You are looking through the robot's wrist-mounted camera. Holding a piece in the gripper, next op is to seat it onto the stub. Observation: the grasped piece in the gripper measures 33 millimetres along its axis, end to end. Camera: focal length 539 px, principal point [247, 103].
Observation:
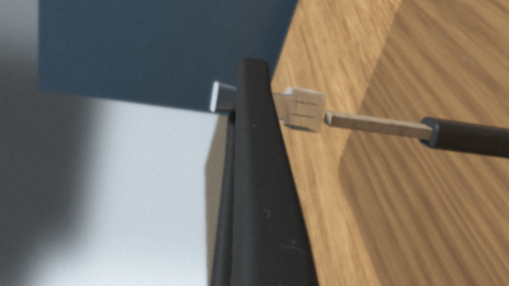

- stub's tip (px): [327, 118]
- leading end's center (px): [315, 111]
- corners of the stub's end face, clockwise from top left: [325, 109], [332, 114], [329, 127], [323, 121]
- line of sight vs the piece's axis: 71°
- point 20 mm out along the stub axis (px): [263, 109]
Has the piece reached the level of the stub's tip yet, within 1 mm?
yes
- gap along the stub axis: 0.2 mm
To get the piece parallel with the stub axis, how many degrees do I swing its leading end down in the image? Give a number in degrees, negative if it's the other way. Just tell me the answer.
0
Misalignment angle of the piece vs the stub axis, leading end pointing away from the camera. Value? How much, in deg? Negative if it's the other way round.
0
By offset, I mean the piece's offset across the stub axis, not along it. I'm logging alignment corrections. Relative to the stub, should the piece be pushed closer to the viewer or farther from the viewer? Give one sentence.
It should be pushed closer to the viewer.
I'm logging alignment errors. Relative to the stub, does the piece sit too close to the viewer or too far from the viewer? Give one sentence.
It sits too far from the viewer.
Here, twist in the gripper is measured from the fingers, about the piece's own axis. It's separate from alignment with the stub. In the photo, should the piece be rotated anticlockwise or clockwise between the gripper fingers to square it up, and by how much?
It should be rotated 31° clockwise between the fingers.
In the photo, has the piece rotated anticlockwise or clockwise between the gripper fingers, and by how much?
It has rotated 31° anticlockwise between the fingers.
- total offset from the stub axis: 11.1 mm
